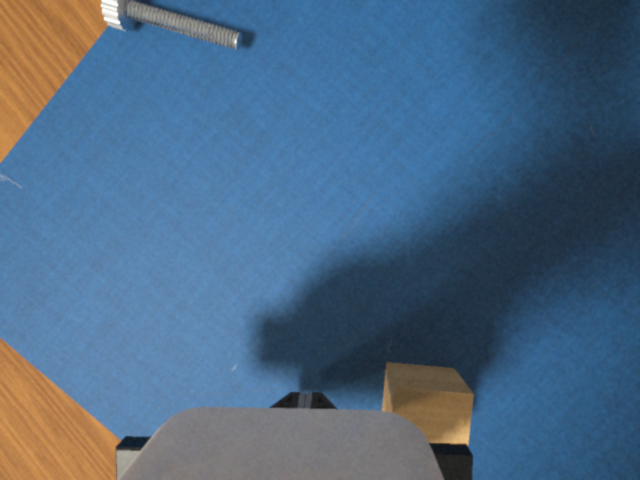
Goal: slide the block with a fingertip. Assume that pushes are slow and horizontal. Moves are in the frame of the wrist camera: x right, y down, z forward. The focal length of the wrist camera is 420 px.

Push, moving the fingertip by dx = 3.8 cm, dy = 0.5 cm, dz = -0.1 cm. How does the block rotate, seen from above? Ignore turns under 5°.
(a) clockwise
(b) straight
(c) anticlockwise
c
